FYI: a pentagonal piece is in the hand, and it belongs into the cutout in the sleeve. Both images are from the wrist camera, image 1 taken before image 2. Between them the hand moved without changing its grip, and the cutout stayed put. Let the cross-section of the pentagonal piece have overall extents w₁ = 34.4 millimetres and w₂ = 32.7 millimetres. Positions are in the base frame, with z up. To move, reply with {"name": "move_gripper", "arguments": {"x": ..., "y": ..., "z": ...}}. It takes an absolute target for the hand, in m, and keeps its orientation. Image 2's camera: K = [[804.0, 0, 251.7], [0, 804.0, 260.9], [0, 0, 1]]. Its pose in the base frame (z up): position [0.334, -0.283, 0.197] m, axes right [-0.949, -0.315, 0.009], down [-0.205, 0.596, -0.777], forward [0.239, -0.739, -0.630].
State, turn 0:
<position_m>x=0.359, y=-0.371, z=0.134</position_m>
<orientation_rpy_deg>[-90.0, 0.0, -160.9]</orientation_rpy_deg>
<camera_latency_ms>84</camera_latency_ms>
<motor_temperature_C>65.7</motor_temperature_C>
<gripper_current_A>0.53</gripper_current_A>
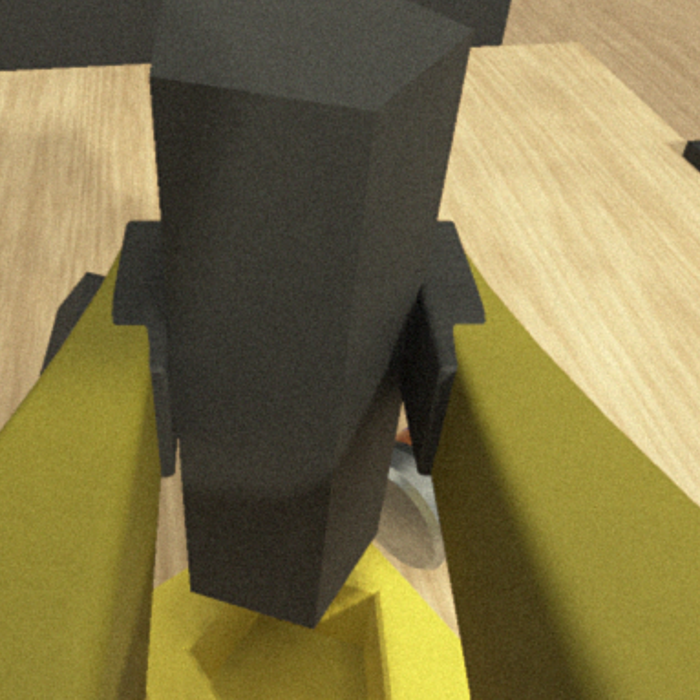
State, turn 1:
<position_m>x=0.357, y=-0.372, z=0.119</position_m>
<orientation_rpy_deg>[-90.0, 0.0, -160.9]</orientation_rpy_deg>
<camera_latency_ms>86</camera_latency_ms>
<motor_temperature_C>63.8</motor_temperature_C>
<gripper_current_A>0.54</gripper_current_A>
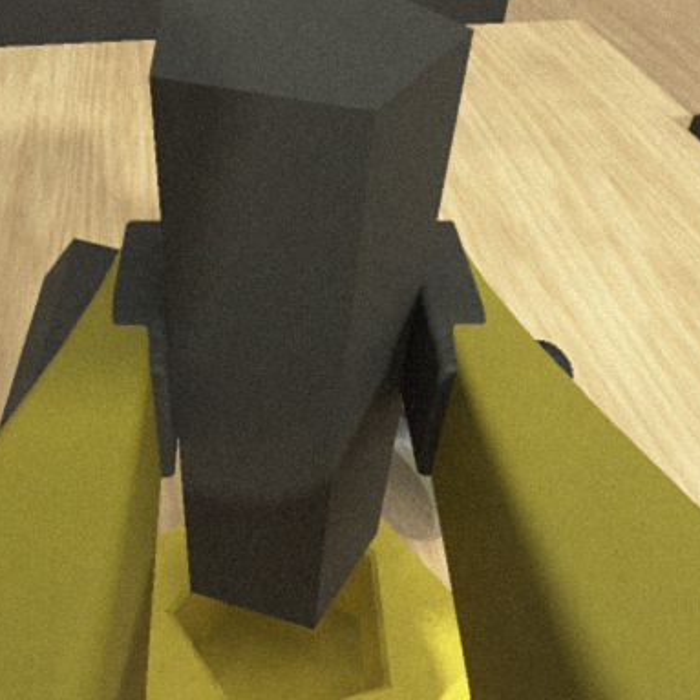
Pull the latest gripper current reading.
0.54 A
